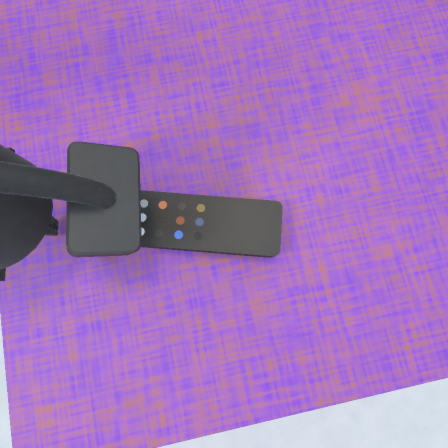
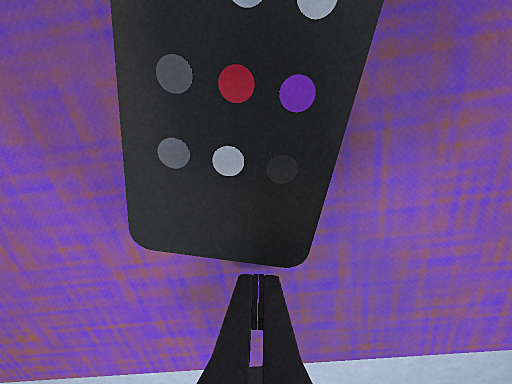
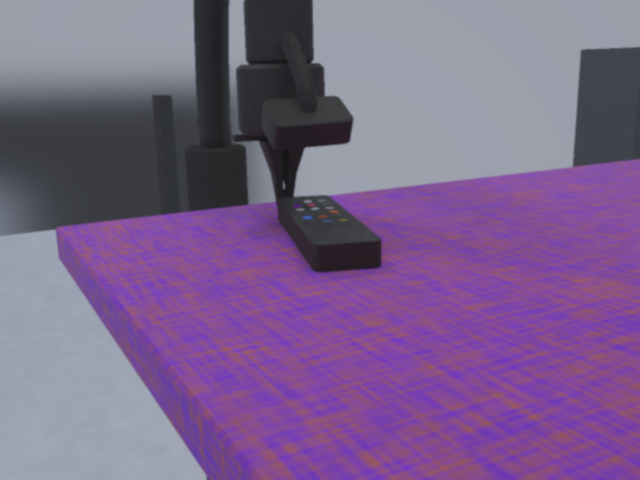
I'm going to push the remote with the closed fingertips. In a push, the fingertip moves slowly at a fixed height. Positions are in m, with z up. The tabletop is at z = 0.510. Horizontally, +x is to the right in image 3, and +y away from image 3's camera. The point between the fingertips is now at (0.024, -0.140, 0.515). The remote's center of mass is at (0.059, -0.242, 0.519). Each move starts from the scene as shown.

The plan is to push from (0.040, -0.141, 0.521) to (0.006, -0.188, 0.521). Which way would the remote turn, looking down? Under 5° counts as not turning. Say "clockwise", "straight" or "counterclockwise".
counterclockwise

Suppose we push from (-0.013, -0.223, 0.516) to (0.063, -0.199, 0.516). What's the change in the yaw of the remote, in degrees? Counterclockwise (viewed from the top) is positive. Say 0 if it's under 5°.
-26

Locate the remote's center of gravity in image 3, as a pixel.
(322, 227)

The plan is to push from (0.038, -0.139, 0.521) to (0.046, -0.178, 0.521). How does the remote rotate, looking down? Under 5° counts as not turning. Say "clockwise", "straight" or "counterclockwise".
straight

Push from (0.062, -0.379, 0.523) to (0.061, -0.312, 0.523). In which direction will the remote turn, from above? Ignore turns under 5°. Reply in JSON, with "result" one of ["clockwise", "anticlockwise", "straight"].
{"result": "straight"}

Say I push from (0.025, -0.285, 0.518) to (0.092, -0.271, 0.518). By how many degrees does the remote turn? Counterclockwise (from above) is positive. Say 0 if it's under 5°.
33

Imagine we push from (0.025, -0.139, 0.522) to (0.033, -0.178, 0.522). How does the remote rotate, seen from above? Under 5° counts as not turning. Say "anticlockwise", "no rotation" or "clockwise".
no rotation

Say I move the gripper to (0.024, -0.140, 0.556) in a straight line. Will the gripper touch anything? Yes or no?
No
